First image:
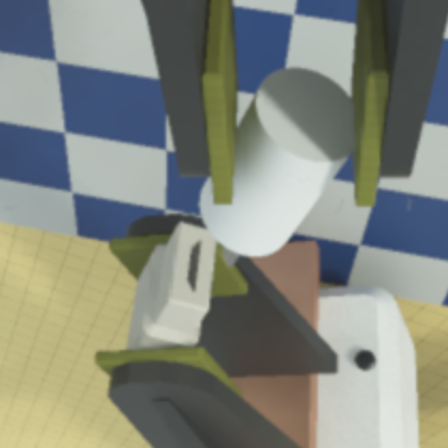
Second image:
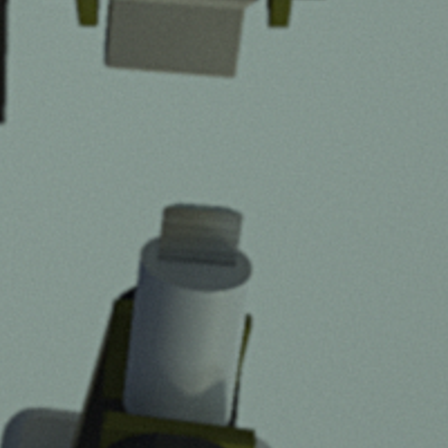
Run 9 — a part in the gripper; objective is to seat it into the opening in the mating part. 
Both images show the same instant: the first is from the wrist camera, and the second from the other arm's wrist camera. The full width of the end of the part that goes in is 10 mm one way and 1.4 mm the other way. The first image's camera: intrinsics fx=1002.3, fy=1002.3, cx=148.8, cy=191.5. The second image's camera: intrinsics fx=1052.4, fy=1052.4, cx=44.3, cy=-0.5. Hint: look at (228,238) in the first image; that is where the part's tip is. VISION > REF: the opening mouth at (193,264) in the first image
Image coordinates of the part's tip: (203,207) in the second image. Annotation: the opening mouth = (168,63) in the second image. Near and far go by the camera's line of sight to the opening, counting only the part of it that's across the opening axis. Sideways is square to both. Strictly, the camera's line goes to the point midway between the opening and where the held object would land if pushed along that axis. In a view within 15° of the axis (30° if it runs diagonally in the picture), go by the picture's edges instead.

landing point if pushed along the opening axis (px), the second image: (221,68)
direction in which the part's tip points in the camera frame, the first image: [-0.26, 0.54, 0.80]
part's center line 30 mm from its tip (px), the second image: (177,403)
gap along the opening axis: 19.0 mm
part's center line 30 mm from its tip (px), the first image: (308,114)
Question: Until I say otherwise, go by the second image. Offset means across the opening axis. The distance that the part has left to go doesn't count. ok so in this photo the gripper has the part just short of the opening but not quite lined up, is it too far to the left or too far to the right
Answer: too far to the right
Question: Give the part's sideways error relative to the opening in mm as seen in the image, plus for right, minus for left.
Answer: +6.4 mm
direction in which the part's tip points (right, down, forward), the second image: [0.07, -0.94, -0.32]
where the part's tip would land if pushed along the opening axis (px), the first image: (190,298)
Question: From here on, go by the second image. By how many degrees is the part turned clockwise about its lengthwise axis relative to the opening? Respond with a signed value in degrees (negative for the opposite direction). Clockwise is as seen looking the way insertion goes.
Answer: 0
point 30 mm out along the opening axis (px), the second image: (143,277)
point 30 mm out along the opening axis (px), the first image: (257,161)
